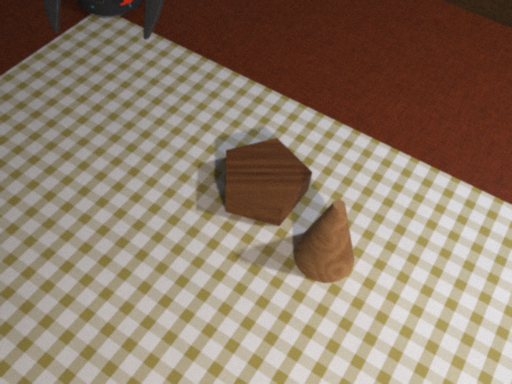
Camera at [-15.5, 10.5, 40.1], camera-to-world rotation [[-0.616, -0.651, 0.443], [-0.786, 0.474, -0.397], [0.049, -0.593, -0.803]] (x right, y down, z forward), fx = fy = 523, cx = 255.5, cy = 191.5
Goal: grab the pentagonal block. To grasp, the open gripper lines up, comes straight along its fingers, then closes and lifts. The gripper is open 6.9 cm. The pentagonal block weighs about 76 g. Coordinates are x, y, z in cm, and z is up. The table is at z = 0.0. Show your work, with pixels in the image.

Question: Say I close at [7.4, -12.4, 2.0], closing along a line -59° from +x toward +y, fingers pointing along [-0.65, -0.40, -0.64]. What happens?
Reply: Open fingertips: [264, 185] and [288, 134]
Their height above the table: 2.0 cm
Way in: a finger hits the pentagonal block at [252, 178].
Answer: A finger hits the pentagonal block on the way in.
